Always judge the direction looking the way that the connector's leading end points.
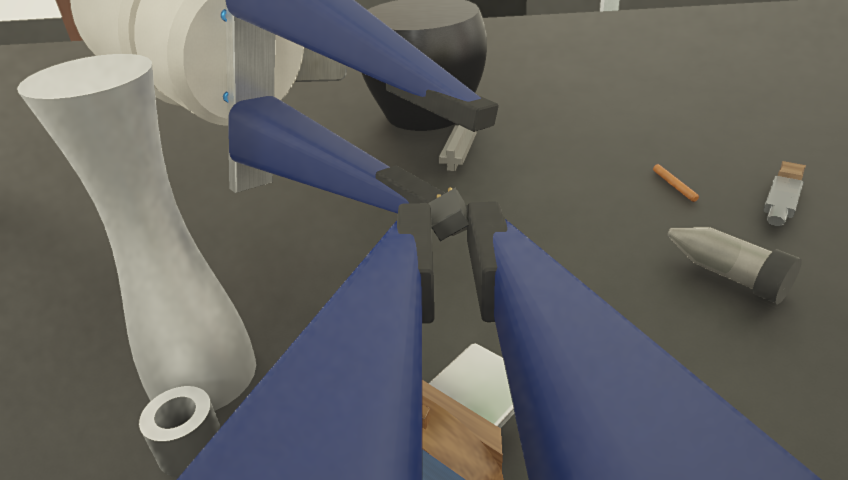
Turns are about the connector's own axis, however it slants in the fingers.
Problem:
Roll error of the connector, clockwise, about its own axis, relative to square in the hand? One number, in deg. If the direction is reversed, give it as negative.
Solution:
-30.0
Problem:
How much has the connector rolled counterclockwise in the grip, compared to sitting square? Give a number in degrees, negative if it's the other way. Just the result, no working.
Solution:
+30.0
